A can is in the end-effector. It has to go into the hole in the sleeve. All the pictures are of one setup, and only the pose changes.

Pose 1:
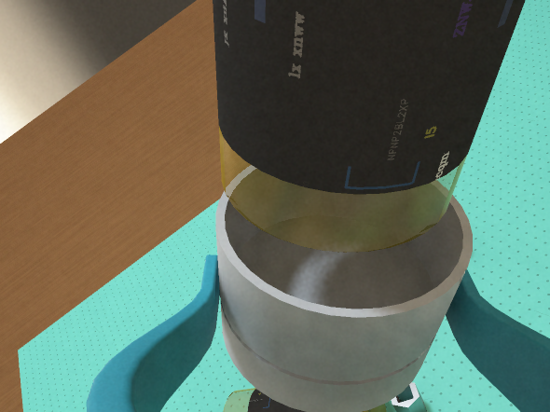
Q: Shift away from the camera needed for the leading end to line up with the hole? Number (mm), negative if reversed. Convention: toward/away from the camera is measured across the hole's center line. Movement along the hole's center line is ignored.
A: -7

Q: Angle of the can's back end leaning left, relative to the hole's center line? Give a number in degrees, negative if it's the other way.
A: 0

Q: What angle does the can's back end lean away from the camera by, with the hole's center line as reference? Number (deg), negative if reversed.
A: 0
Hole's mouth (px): [342, 217]
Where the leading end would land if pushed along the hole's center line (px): [330, 199]
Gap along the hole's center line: 7 mm

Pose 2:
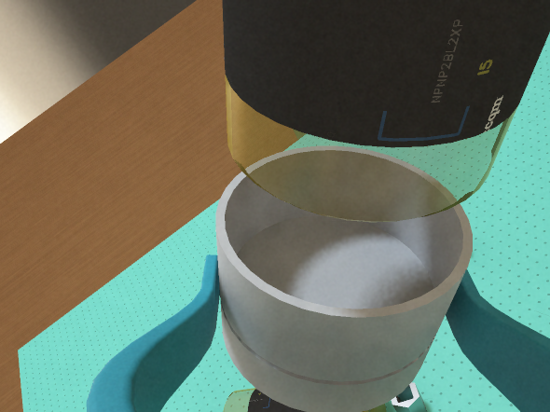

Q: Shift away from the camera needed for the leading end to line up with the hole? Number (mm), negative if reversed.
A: 0

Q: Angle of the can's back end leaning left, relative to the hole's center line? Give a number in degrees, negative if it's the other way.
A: 0

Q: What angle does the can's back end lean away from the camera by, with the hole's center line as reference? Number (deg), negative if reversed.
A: 0
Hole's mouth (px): [342, 217]
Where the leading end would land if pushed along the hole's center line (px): [342, 217]
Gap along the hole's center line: 24 mm

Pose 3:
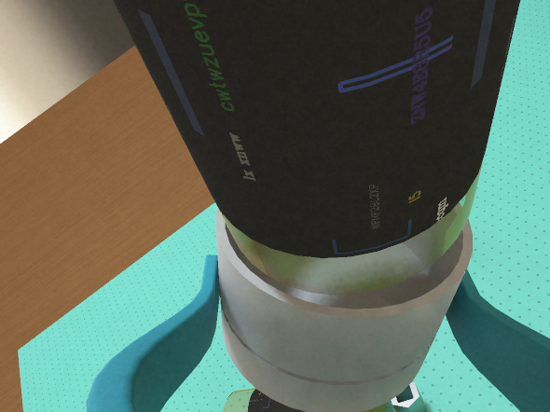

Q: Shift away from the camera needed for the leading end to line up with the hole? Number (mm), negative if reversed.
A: 3

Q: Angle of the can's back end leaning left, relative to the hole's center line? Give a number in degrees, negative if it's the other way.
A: 11

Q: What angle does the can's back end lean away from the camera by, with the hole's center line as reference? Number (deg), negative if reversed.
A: -17
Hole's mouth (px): [342, 217]
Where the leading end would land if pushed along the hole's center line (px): [338, 222]
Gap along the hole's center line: 11 mm

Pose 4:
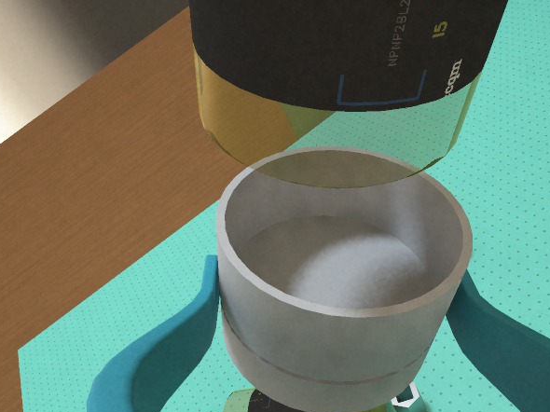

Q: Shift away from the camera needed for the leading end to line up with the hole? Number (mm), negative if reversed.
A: -5

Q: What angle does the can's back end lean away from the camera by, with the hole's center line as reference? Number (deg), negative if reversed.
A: -2
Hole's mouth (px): [342, 217]
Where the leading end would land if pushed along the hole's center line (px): [315, 202]
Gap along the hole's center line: 29 mm

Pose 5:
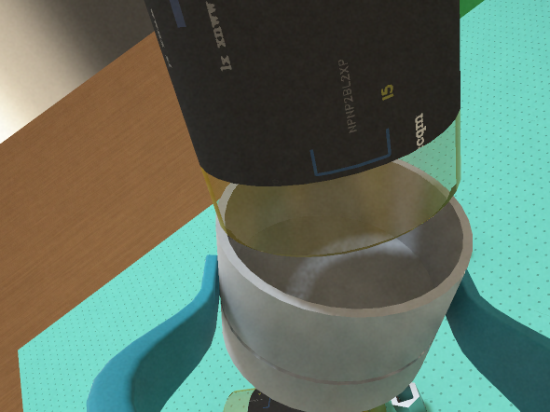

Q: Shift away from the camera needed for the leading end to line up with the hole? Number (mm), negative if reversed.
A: 2

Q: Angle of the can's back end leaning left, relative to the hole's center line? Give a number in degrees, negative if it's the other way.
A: 17

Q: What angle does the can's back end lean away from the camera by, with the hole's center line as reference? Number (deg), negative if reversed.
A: 8
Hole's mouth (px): [342, 217]
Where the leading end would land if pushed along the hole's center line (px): [329, 219]
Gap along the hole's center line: 10 mm
